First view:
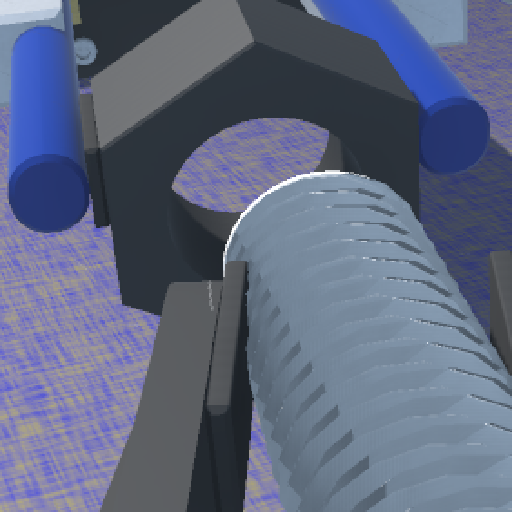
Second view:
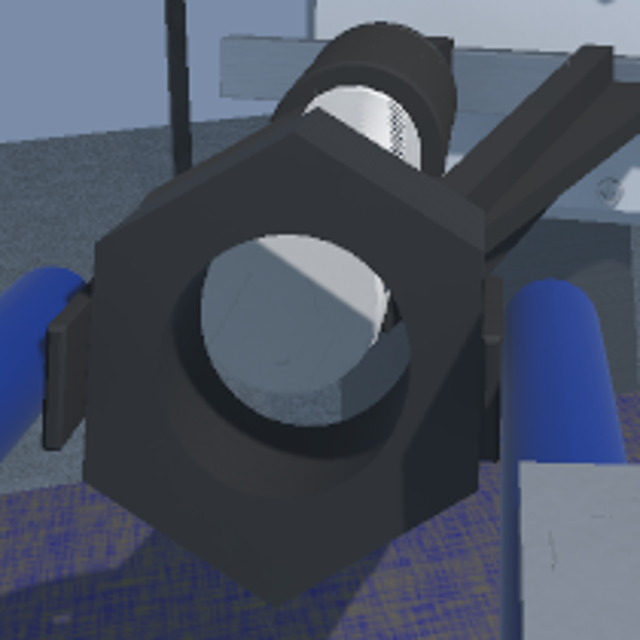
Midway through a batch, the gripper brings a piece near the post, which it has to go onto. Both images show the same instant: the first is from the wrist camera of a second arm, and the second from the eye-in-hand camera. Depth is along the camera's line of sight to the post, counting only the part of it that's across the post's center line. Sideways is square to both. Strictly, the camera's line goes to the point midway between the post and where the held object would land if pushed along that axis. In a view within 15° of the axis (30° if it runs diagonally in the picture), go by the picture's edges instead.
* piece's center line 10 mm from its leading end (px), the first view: [251, 162]
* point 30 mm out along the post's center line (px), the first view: [267, 134]

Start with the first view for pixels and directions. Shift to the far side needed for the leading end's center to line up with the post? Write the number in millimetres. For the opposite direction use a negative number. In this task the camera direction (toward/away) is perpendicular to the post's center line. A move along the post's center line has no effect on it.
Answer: 2.5

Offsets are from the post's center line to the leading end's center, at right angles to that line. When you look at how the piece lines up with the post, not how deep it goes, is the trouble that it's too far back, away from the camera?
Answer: No
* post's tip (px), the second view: [286, 297]
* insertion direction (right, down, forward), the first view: [0.13, 0.40, -0.91]
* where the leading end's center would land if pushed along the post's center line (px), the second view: [322, 281]
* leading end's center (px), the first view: [267, 207]

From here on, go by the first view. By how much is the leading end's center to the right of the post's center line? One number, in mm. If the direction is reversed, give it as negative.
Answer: -3.0

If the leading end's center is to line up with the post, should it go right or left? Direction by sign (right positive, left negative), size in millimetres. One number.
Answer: 3.0
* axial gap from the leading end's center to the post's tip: 8.7 mm
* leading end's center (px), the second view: [311, 309]
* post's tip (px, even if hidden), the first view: [320, 258]
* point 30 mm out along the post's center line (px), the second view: [229, 416]
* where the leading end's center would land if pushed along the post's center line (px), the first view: [283, 248]
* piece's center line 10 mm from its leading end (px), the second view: [296, 340]

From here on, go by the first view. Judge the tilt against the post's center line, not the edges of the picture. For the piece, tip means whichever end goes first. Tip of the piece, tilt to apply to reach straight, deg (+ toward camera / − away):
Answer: 3°

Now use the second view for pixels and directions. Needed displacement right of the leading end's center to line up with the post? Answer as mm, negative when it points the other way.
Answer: -2.6

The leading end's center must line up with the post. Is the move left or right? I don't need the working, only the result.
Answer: left
